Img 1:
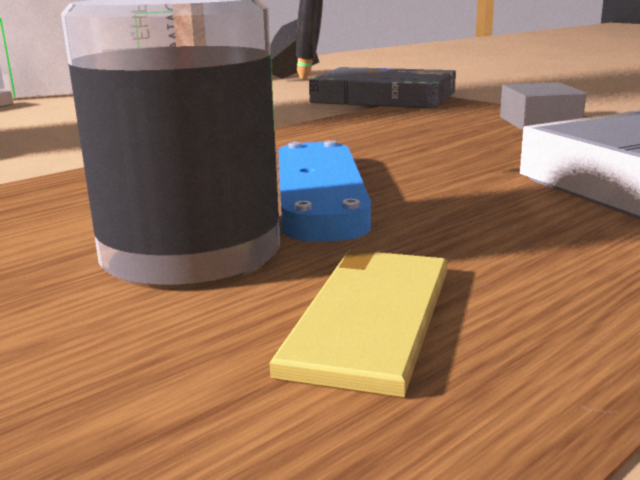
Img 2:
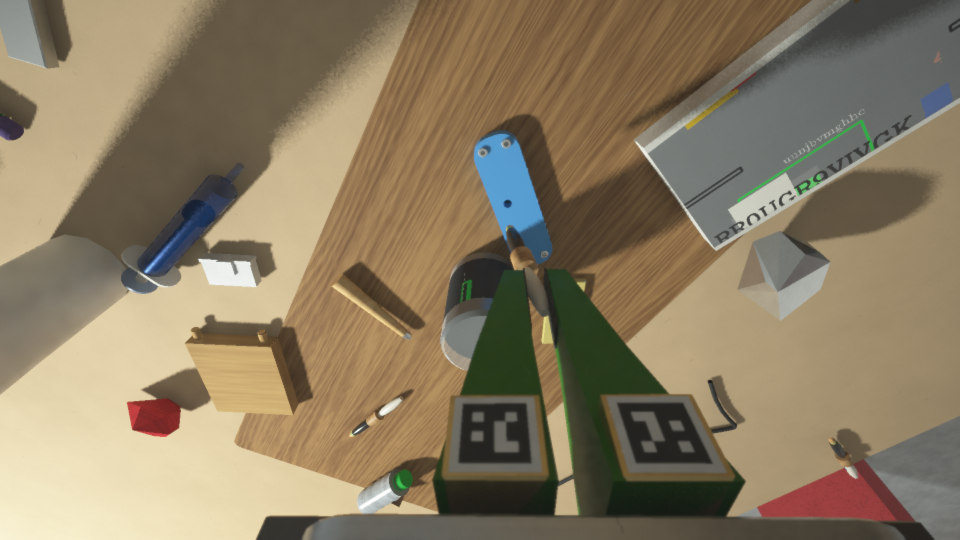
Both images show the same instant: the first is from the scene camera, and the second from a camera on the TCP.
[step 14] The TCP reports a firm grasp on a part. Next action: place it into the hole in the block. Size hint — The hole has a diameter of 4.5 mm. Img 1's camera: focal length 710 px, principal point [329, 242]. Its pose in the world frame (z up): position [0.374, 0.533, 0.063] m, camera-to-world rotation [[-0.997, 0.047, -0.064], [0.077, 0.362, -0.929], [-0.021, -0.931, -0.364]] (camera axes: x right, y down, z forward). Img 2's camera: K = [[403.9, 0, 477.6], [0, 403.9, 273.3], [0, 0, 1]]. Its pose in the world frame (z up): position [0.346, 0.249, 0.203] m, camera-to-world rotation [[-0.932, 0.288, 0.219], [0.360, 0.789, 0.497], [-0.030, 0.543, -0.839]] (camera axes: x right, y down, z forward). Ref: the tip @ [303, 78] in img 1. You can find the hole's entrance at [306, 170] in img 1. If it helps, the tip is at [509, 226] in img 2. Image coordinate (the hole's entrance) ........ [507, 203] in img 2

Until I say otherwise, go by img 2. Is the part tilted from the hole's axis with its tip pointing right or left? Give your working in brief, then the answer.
Tip at [509, 226]
50 mm back along its center line: [534, 287]
If it were straight, that would be at [514, 289]
The difference has a component of 20.1 px right
At about 2.81 px/mm, that's 20.1 / 2.81 = 7.2 mm
Its back end leans asin(7.2 / 50) = 8° that way, so its tip points left
Final answer: left
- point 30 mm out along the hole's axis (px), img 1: [303, 66]
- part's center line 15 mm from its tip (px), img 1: [309, 22]
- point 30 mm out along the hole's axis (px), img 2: [509, 229]
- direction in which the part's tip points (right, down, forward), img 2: [-0.11, -0.53, 0.84]
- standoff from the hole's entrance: 26.8 mm
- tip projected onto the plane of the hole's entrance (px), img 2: [507, 203]
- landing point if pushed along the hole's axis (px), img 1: [306, 170]
